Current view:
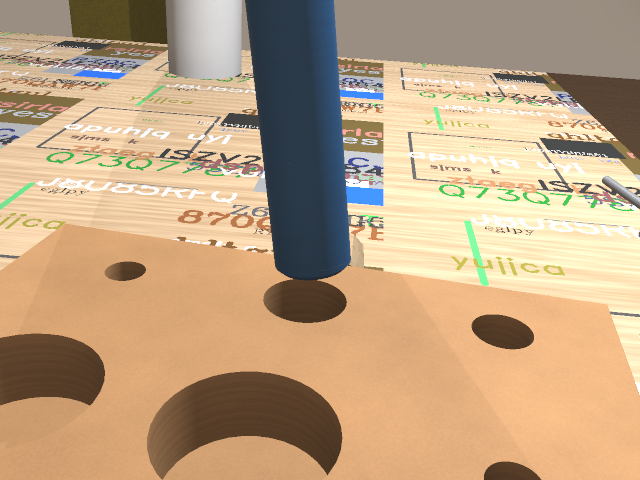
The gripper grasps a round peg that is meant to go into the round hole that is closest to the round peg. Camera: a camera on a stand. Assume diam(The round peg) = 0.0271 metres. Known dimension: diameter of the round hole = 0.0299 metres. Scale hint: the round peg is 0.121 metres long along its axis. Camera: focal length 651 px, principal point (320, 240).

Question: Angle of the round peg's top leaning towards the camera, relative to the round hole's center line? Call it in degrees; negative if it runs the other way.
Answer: -4
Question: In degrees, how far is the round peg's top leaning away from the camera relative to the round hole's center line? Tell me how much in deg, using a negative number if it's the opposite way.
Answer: 4
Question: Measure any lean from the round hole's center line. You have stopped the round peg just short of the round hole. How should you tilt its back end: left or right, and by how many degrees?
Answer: Right, 8°
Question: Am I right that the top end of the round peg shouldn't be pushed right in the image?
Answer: No
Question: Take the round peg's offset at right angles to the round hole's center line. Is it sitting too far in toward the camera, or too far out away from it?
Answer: Too far out away from it
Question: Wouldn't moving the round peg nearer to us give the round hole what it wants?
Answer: Yes
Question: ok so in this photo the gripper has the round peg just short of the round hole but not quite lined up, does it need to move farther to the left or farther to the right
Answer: farther to the left
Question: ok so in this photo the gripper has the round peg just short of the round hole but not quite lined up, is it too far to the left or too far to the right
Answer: too far to the right
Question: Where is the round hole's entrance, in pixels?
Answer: (305, 299)
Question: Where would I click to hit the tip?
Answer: (313, 266)
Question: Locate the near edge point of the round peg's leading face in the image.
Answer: (312, 280)
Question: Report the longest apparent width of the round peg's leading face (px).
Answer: 64
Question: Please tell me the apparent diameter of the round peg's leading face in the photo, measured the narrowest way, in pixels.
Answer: 26
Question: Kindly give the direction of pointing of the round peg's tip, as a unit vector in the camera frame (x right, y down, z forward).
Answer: [0.08, 0.93, 0.37]
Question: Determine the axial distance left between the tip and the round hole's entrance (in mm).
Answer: 11
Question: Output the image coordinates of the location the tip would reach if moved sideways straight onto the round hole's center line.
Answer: (306, 272)
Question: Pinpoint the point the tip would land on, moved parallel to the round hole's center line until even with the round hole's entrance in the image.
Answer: (311, 292)
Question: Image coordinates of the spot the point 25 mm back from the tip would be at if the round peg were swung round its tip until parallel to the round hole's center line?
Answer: (317, 201)
